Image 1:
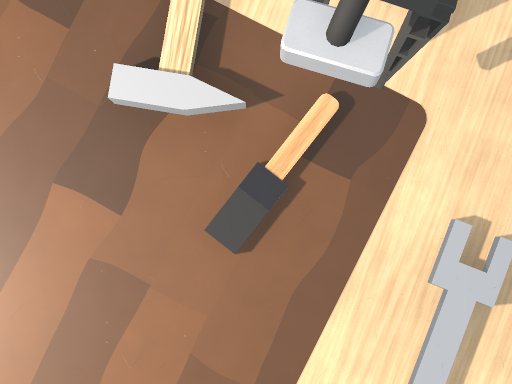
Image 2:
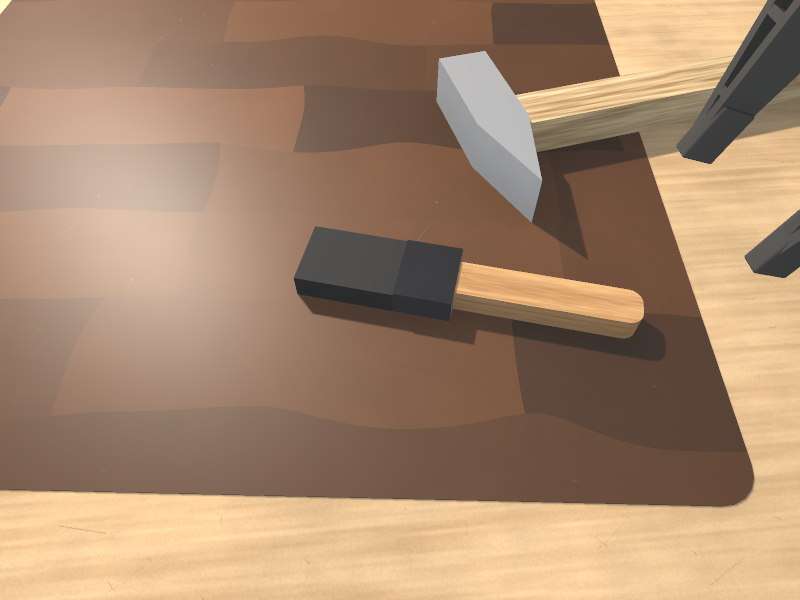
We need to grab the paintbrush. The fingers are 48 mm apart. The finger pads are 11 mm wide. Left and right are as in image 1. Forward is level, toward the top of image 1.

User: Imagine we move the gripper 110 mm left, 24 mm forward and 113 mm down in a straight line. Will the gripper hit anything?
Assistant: Yes.
